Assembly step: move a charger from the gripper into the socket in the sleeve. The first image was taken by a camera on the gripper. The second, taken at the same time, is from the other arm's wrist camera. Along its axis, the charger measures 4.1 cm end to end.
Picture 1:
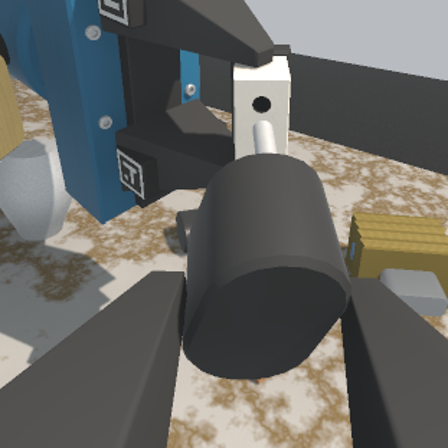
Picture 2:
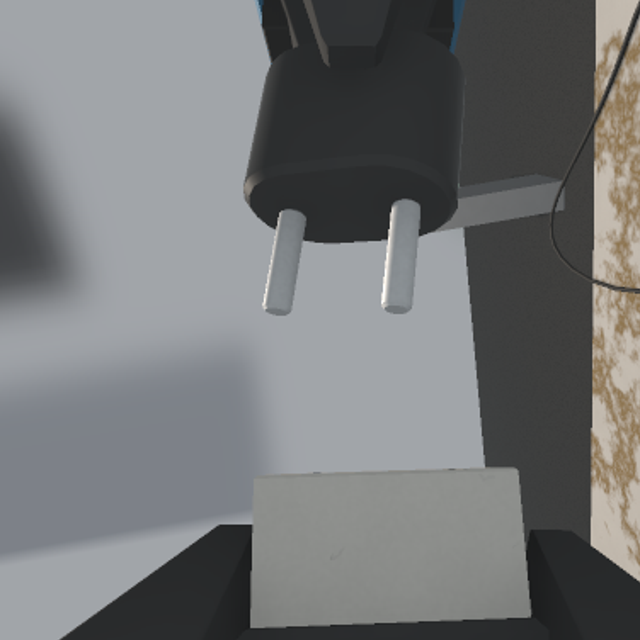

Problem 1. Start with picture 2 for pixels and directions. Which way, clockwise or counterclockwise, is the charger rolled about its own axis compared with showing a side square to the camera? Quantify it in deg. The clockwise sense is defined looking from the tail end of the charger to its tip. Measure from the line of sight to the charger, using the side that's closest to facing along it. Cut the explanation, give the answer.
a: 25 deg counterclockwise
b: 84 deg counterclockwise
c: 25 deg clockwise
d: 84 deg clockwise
c

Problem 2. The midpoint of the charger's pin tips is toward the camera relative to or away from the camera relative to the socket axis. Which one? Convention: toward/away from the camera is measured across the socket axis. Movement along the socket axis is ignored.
toward

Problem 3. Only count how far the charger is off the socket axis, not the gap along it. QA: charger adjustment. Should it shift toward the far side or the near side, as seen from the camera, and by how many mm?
Far side, 3 mm

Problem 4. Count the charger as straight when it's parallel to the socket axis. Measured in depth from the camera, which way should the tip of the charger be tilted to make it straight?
Away from the camera

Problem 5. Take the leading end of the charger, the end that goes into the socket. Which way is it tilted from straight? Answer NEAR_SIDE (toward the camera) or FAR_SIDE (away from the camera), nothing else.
NEAR_SIDE

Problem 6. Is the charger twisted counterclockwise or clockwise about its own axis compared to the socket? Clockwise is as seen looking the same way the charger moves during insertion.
clockwise

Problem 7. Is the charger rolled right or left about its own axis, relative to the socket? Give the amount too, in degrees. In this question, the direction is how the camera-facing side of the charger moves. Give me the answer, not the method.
19 deg left

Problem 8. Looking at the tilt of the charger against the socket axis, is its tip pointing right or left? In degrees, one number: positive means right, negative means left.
-8

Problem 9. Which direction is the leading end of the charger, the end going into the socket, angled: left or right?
left

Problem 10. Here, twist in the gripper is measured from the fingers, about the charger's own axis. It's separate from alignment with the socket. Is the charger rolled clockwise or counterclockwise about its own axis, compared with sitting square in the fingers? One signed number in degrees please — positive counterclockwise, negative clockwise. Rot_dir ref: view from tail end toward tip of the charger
-19
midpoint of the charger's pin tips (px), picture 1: x=248, y=159
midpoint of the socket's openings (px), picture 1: x=261, y=135
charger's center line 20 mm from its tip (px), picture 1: x=254, y=227
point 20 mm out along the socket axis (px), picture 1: x=263, y=176
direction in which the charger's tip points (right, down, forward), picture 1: [-0.07, -0.58, 0.81]
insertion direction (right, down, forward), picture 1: [-0.01, -0.47, 0.88]
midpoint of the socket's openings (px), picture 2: x=384, y=471
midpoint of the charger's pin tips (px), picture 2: x=334, y=310
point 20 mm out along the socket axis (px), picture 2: x=380, y=336
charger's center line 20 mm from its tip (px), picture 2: x=350, y=193
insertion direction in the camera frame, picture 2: [0.03, 0.97, -0.23]
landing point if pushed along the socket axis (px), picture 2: x=336, y=472
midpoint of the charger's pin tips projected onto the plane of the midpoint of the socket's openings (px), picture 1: x=248, y=113

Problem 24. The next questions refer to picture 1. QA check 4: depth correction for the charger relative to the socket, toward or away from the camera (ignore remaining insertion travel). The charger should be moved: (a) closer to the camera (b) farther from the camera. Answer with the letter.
b

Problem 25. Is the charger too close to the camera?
Yes.
